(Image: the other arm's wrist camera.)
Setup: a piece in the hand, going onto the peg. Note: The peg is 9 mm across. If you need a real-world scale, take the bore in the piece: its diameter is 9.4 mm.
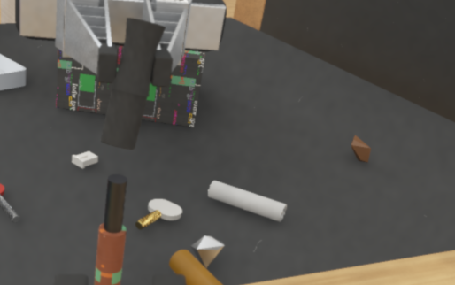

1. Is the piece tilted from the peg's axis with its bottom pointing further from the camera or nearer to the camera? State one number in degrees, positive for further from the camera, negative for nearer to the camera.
-18
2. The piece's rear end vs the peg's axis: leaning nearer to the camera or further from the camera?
further
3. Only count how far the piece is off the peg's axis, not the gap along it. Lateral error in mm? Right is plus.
-1.5 mm
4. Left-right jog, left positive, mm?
-1.5 mm
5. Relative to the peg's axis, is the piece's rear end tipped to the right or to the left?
right
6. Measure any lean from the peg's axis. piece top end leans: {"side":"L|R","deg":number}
{"side":"R","deg":8}
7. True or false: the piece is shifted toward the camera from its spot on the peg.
True
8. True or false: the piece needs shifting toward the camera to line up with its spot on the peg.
False
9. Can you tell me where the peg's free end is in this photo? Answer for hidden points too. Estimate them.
[117, 178]
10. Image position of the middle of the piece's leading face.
[117, 144]
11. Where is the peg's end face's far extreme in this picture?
[118, 174]
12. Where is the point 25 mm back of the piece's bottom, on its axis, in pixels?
[130, 87]
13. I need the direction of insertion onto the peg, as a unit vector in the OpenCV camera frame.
[-0.09, 0.85, 0.53]
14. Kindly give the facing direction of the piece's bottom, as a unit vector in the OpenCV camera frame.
[-0.23, 0.94, 0.24]
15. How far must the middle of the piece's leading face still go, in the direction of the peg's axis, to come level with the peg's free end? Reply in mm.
18.3 mm
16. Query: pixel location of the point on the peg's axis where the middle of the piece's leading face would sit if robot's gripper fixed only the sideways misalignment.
[121, 142]
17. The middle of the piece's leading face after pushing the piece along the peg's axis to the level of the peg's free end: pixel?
[113, 181]
